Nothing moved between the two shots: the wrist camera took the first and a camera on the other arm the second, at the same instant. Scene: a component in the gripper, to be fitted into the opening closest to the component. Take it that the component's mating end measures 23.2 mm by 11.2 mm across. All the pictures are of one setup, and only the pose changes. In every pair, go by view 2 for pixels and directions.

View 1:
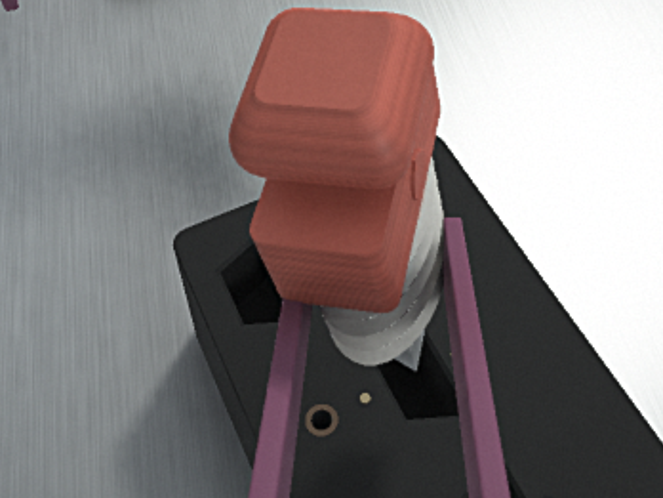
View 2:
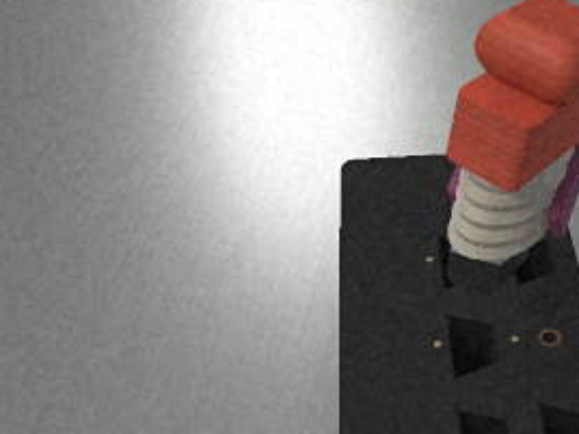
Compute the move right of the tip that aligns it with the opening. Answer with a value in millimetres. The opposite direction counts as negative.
-3

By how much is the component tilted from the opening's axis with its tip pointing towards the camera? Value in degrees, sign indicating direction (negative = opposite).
0

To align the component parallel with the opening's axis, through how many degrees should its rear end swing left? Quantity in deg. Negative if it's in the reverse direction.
10
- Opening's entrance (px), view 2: (473, 342)
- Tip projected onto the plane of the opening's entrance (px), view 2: (485, 343)

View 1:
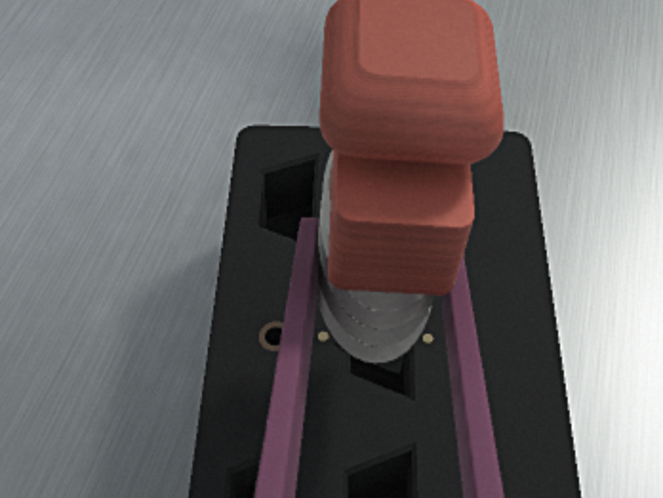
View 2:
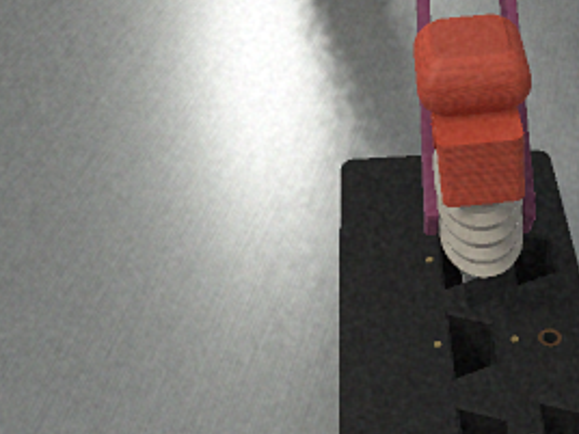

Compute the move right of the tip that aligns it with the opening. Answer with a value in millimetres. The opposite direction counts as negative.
-3

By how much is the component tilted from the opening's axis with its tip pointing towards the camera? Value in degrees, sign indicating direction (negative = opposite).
-1

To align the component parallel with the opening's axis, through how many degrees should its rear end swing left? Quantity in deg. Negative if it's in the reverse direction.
-4
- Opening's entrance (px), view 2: (473, 342)
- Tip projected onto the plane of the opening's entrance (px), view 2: (483, 325)

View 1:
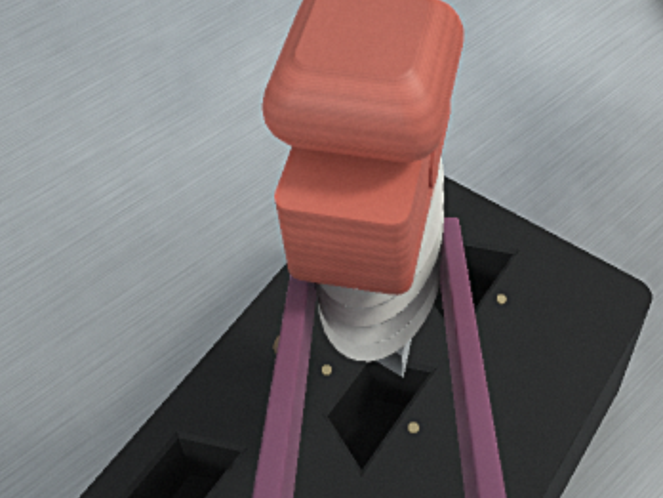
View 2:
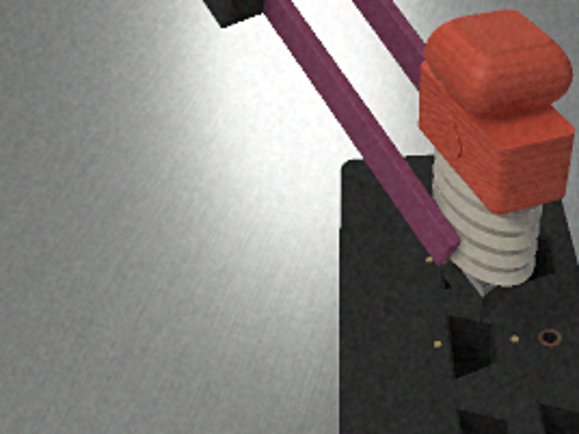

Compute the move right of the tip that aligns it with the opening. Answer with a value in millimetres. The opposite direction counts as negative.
-1

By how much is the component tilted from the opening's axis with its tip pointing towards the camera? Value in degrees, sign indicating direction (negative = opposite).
1

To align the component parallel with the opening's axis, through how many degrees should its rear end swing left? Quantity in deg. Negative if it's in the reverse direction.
3
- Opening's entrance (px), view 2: (473, 342)
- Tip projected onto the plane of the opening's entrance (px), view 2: (475, 355)
